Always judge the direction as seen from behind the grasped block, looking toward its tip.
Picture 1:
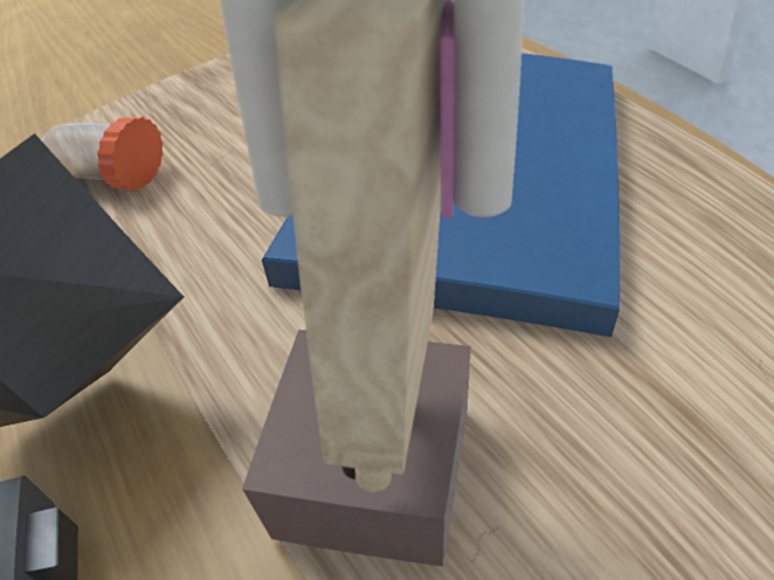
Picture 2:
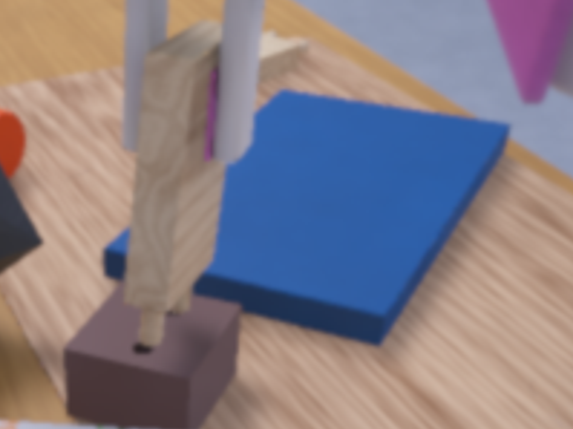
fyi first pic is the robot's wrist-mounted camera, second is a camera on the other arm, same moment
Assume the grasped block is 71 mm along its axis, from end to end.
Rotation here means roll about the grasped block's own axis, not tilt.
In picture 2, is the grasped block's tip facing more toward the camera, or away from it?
away
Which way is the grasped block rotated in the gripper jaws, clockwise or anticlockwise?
clockwise
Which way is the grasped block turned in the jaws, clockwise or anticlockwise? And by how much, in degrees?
4 deg clockwise
